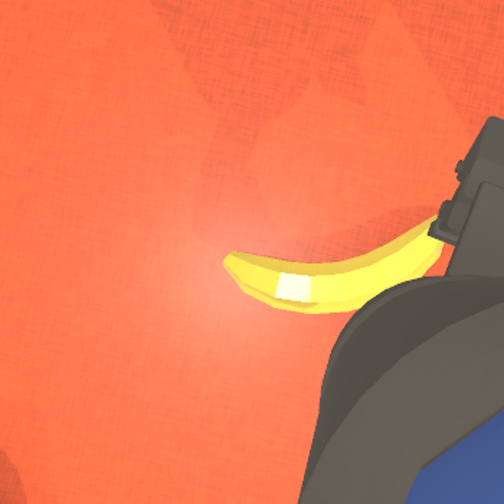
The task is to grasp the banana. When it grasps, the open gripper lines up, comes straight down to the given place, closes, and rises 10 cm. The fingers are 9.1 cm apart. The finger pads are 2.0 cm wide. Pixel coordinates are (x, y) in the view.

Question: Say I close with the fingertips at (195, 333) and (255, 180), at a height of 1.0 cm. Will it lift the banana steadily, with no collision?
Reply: No.
